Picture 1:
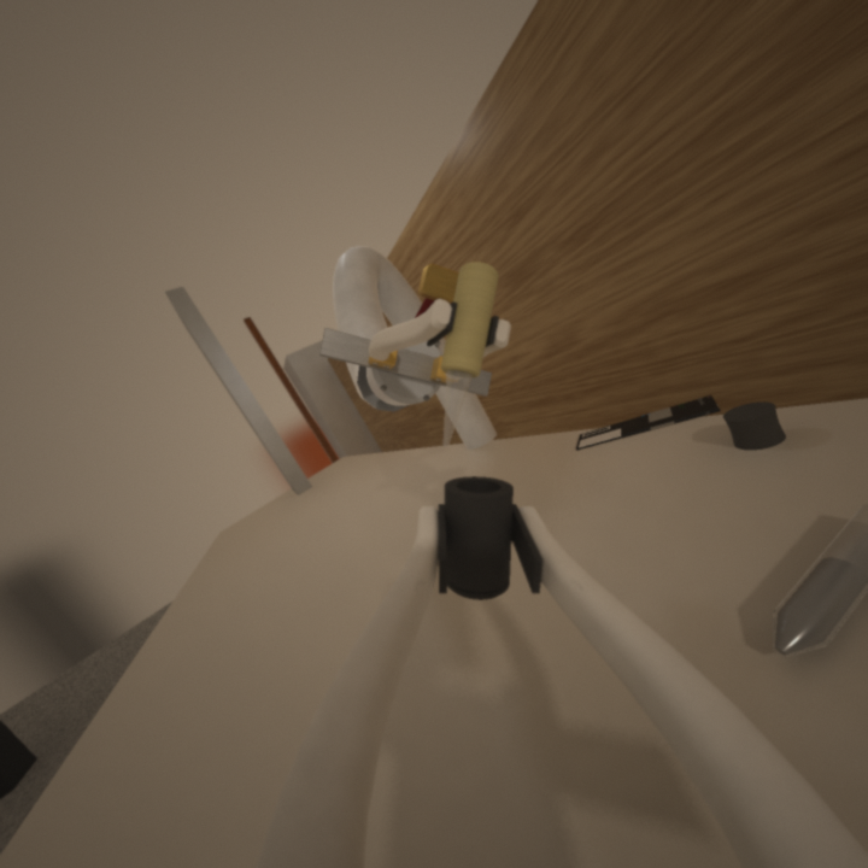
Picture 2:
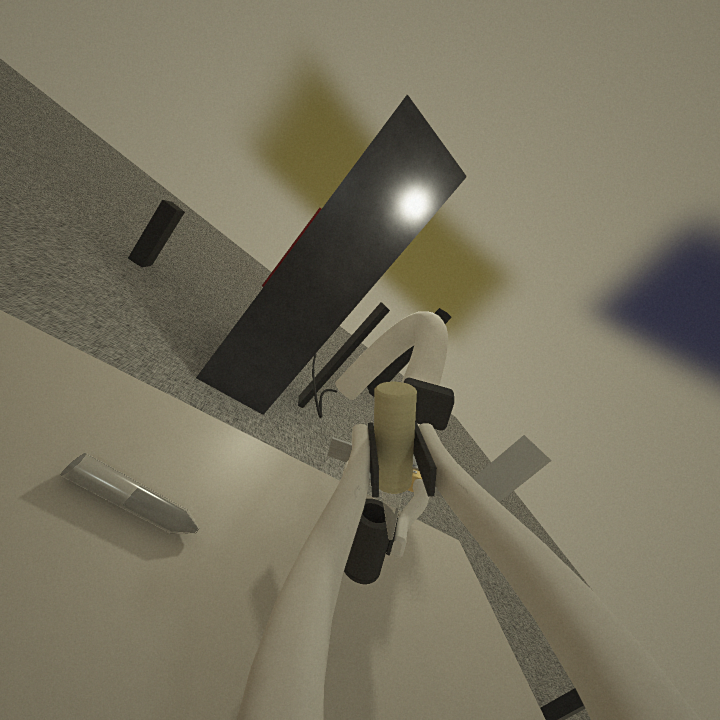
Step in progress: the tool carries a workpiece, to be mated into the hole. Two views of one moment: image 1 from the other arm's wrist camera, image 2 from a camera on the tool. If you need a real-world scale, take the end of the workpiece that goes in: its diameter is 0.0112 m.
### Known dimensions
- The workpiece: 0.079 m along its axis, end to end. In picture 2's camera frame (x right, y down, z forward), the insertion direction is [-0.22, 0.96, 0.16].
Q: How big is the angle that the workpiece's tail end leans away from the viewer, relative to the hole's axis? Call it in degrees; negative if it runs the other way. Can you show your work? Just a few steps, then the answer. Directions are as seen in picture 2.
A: If it were straight, the workpiece would be seen about 51° from end-on
It's seen about 42° from end-on
Its tail end leans 51 - 42 = 9° toward the viewer, so its leading end points away from the viewer
Answer: -9
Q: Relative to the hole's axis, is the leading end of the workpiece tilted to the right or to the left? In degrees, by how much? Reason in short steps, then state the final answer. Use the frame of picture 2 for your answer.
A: Leading end at (390, 538)
50 mm back along its center line: (393, 448)
If it were straight, that would be at (416, 445)
The difference has a component of 21.5 px to the left
At about 2.27 px/mm, that's 21.5 / 2.27 = 9.5 mm
Its tail end leans asin(9.5 / 50) = 11° that way, so its leading end points to the right
Answer: Right, 11 degrees
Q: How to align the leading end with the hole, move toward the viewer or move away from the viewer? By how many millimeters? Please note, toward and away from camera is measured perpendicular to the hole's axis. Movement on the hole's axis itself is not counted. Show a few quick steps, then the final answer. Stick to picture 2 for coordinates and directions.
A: Picture 2: leading end at (390, 538), hole at (374, 512)
Picture 1: leading end at (445, 446), hole at (478, 485)
Let g be the gap along the axis, d the offset away from picture 2's camera, and s the offset to the right in picture 2
s ≈ 11.5 mm
In picture 2 it looks -8.0 mm out along the axis: 0.8 g + 0.6 d - 0.02 s = -8.0
In picture 1 it looks 16.3 mm out along the axis: 0.95 g - 0.3 d - 0.04 s = 16.3
Solving: g = 9.5 mm, d = -25.7 mm
Answer: Away, 25.7 mm
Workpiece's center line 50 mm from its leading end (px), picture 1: (467, 335)
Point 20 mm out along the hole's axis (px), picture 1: (479, 431)
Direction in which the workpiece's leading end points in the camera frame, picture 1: [-0.19, 0.98, -0.01]
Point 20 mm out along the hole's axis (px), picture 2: (382, 482)
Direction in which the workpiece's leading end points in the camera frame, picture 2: [0.00, 0.96, 0.27]
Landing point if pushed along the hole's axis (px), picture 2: (385, 554)
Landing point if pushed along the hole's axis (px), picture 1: (445, 468)
